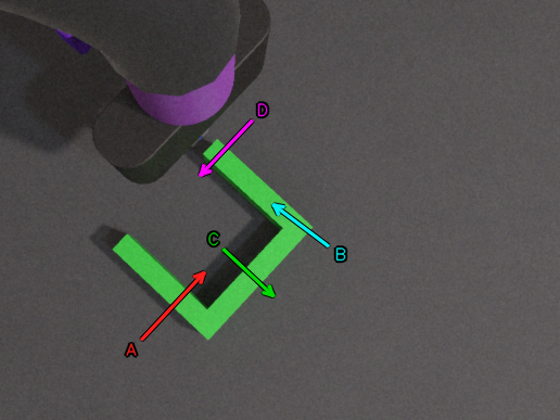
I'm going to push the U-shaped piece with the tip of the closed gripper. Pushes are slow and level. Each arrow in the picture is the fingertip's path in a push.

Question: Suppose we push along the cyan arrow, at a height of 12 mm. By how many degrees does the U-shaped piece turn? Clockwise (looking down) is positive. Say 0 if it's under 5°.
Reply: -20

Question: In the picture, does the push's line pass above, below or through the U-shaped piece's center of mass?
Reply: Above it
